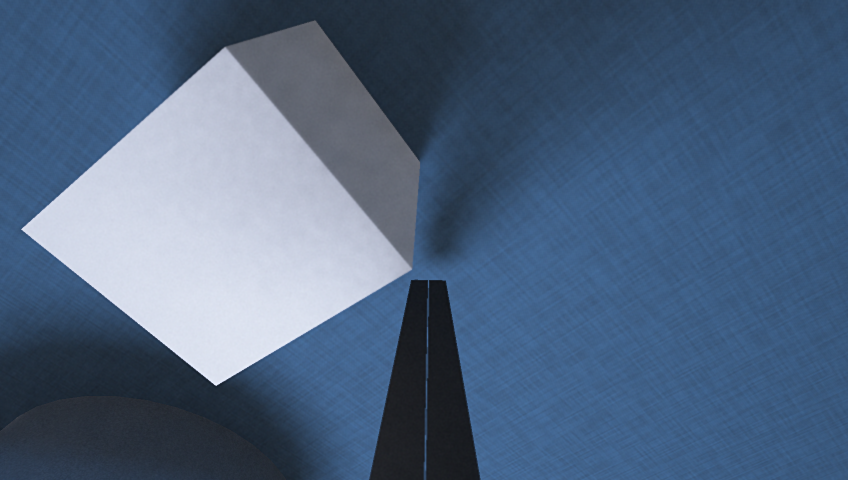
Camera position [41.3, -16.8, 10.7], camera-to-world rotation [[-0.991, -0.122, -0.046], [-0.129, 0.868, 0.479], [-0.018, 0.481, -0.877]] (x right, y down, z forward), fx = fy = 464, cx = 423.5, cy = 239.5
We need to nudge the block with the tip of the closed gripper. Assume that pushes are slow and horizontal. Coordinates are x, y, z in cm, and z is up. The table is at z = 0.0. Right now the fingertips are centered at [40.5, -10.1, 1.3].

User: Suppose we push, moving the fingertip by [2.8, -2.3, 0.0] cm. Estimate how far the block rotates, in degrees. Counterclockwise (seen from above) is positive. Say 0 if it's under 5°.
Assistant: 0
